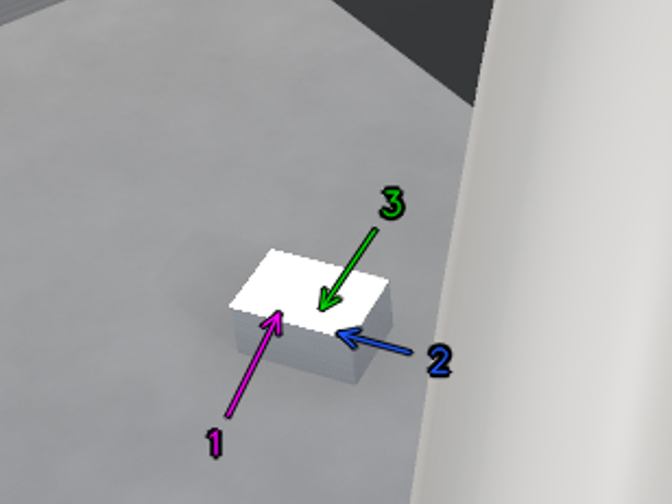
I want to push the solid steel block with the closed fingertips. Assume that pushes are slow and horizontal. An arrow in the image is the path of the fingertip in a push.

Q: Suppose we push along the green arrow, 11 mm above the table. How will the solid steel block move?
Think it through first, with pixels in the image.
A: The push goes from (375, 230) to (322, 308).
In the image, it goes mostly down.
The center of mass is at (313, 316). Projected to the push's height, it's at (314, 322).
The push's line passes through the center of mass.
Pushing down, through the center of mass, slides it with almost no turn.
Answer: It slides along with almost no turn.
